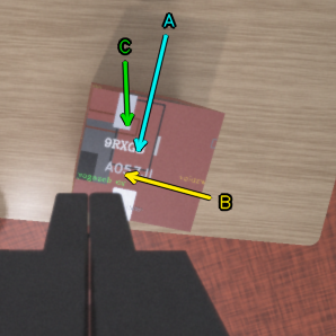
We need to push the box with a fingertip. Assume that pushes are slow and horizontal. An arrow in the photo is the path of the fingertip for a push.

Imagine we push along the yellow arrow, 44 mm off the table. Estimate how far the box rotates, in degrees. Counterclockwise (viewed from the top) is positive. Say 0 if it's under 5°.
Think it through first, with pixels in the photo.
The push goes from (209, 197) to (126, 175).
In the photo, it goes mostly left.
The center of mass is at (133, 145).
The push's line passes below the center of mass.
Pushing left, below the center of mass, turns it clockwise.
Answer: -43
